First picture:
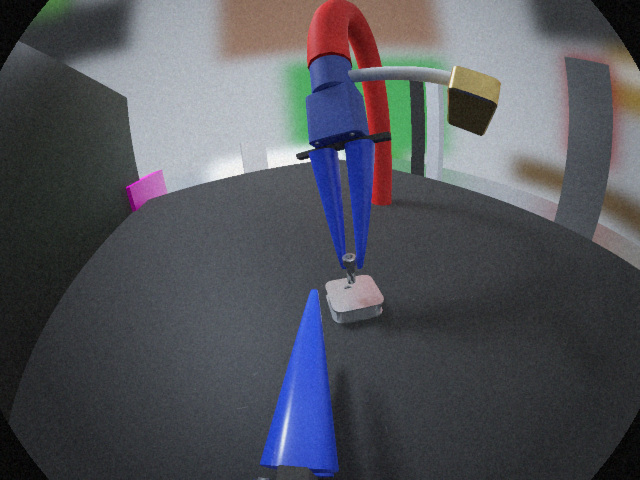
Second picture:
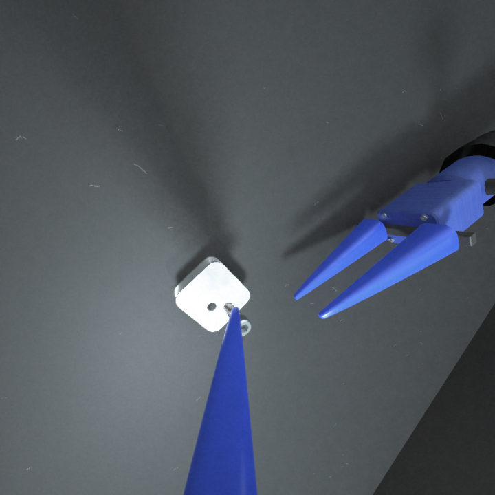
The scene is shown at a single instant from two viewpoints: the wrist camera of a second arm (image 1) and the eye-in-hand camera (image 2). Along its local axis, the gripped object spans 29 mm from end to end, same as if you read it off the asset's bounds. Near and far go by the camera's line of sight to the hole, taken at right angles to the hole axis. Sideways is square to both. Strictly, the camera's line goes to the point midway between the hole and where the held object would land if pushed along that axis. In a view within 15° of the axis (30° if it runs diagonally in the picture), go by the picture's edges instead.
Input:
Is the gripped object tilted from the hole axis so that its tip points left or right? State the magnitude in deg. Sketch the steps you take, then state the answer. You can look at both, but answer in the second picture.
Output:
Tip at [227, 306]
20 mm back along its center line: [238, 321]
If it were straight, that would be at [236, 320]
The difference has a component of 1.3 px right
At about 1.46 px/mm, that's 1.3 / 1.46 = 0.9 mm
Its tail end leans asin(0.9 / 20) = 3° that way, so its tip points left
So: left, 3 degrees

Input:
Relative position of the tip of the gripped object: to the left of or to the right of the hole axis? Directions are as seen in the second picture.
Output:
right

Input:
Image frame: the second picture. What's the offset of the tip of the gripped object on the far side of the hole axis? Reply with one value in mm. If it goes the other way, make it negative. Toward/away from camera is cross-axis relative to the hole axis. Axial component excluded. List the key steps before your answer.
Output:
The second picture: tip at [227, 306], hole at [211, 306]
The first picture: tip at [351, 281], hole at [348, 288]
Let g be the gap along the axis, d the offset away from the second picture's camera, and s the offset to the right in the second picture
s ≈ 11.4 mm
In the second picture it looks 5.4 mm out along the axis: 0.52 g + 0.85 d - 0.05 s = 5.4
In the first picture it looks 5.7 mm out along the axis: 0.77 g + 0.01 d - 0.64 s = 5.7
Solving: g = 16.9 mm, d = -3.3 mm
So: -3.3
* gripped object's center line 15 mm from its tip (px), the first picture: [350, 269]
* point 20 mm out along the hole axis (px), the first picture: [348, 272]
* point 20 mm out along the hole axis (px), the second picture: [217, 319]
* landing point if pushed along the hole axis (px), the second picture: [222, 296]
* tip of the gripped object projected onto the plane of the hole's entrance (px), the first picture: [351, 295]

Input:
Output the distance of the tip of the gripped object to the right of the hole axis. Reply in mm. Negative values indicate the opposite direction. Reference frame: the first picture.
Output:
3.4
